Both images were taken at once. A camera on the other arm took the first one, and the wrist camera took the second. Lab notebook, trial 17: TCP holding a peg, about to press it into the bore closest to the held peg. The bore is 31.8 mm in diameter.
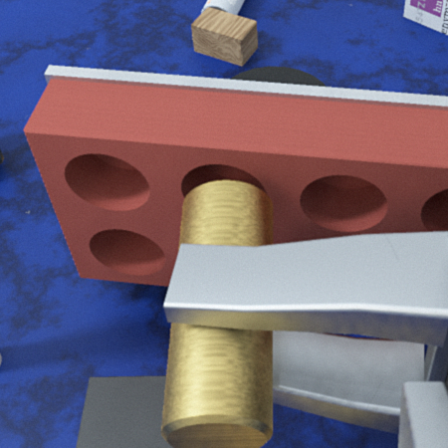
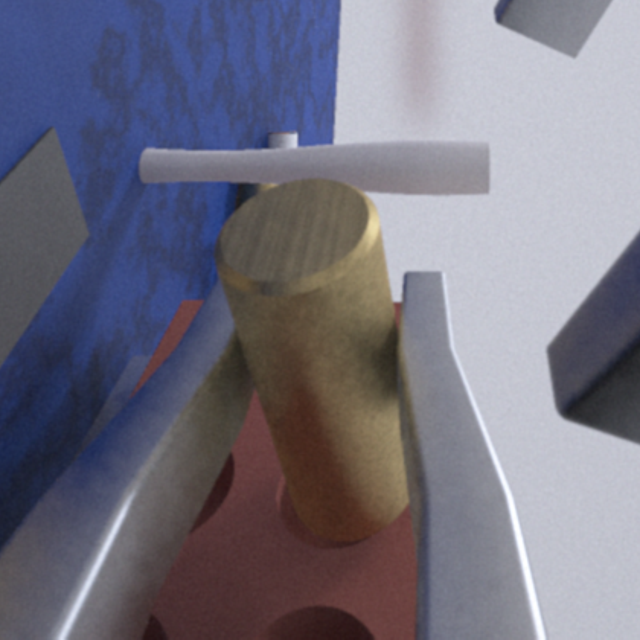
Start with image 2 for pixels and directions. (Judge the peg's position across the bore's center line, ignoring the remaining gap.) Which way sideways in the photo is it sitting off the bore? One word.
right

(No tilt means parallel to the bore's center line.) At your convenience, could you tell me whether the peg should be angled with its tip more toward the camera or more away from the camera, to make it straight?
Toward

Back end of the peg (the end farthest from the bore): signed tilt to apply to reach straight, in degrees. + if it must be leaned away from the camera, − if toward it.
6.8°

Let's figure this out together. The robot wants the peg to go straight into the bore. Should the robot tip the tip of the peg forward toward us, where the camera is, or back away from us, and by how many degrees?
Forward toward us, 6.8 degrees.

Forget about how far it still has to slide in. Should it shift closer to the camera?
No

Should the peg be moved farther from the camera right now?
Yes

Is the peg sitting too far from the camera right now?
No

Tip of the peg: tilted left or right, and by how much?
Right by 6.0°

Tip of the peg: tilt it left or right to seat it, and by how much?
Left by 6.0°

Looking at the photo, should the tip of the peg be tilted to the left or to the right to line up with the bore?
To the left.
